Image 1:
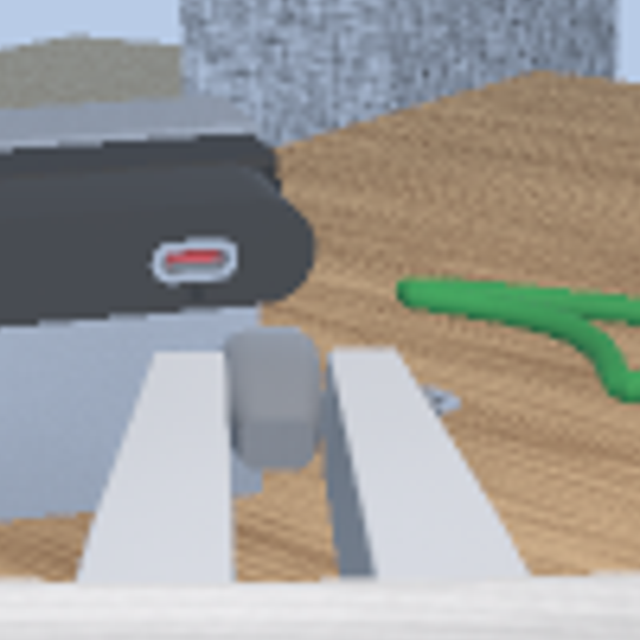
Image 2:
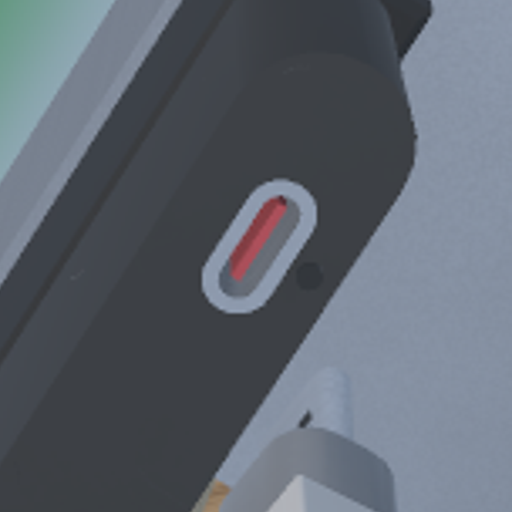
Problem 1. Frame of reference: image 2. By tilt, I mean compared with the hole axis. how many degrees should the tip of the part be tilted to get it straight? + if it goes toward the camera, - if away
-12°
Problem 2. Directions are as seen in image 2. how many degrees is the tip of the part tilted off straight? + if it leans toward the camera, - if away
+12°
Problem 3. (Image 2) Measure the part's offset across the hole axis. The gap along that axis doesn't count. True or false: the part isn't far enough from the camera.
True
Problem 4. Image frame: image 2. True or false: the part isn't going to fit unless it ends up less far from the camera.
False
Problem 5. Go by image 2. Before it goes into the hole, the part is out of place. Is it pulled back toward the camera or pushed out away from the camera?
Pulled back
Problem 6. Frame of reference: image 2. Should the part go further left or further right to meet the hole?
left
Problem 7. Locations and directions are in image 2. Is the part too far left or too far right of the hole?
right
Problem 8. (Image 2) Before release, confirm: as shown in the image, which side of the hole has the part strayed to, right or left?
Right
